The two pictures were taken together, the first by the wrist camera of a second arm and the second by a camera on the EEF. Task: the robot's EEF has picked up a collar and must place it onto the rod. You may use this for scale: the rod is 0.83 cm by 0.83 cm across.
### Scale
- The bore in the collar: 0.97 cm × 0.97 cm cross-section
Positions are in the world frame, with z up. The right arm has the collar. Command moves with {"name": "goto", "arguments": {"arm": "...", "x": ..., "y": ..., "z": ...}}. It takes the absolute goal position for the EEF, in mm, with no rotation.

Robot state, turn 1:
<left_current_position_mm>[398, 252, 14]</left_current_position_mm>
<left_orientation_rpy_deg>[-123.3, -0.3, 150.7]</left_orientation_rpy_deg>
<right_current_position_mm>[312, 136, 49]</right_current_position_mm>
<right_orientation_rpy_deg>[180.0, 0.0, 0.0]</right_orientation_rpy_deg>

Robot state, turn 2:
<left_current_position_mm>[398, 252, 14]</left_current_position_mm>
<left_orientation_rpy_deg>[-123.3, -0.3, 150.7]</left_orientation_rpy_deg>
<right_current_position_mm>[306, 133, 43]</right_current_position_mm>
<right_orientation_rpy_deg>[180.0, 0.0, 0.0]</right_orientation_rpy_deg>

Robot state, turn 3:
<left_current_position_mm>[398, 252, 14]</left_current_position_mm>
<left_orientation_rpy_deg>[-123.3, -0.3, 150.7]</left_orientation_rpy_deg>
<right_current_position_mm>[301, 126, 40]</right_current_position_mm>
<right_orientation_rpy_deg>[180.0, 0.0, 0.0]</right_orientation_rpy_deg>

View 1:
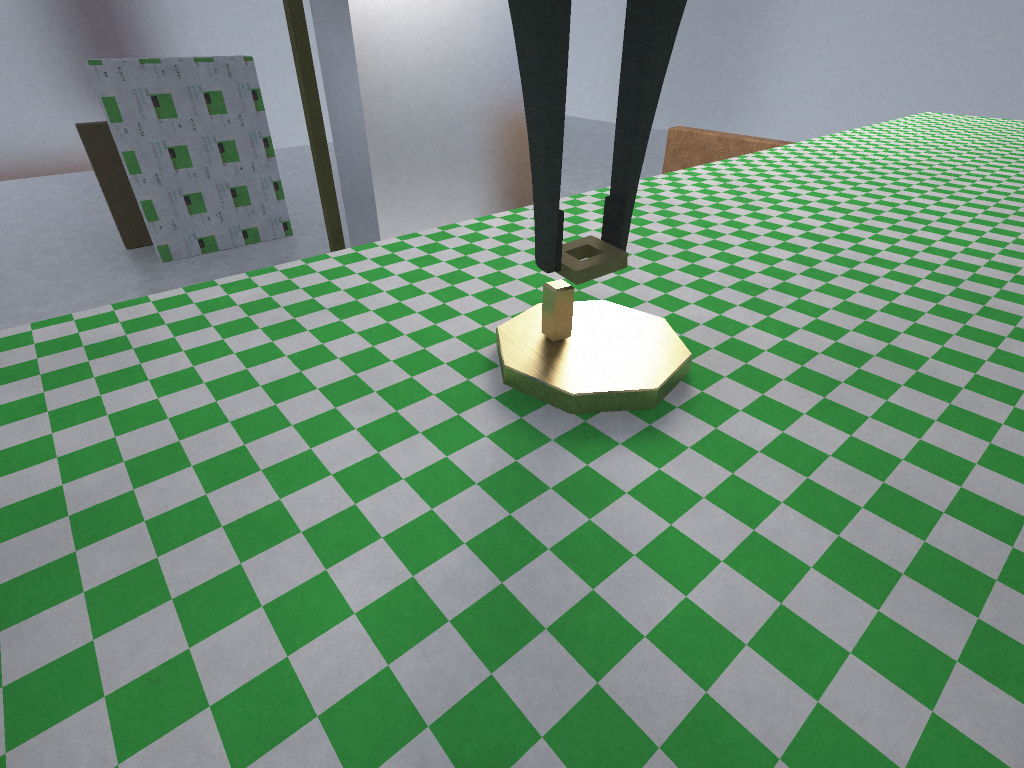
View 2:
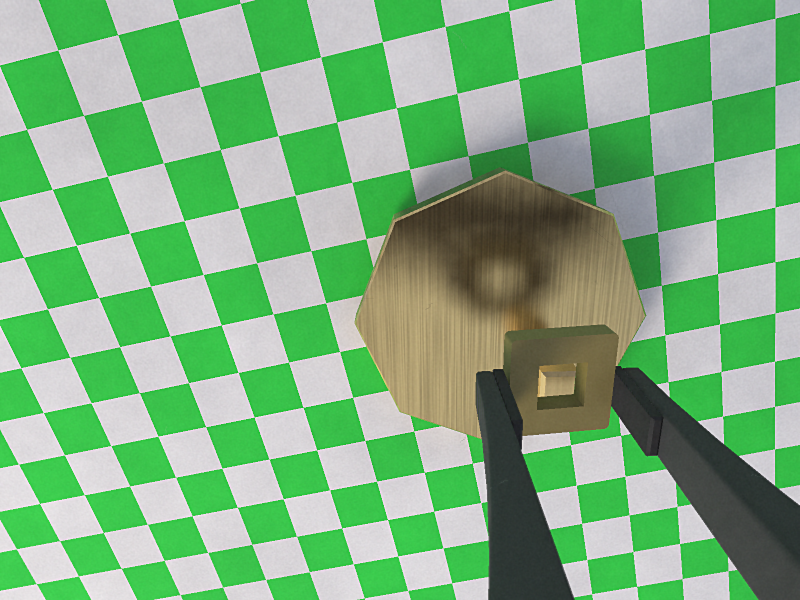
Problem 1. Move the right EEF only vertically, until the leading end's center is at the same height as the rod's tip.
{"name": "goto", "arguments": {"arm": "right", "x": 301, "y": 126, "z": 31}}

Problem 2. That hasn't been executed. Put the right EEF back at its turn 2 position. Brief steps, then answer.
Now at [301, 126, 40]
Move by [5, 7, 3]
x: 301 + 5 = 306
y: 126 + 7 = 133
z: 40 + 3 = 43
Final answer: {"name": "goto", "arguments": {"arm": "right", "x": 306, "y": 133, "z": 43}}

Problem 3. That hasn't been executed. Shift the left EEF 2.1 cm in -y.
{"name": "goto", "arguments": {"arm": "left", "x": 398, "y": 231, "z": 14}}
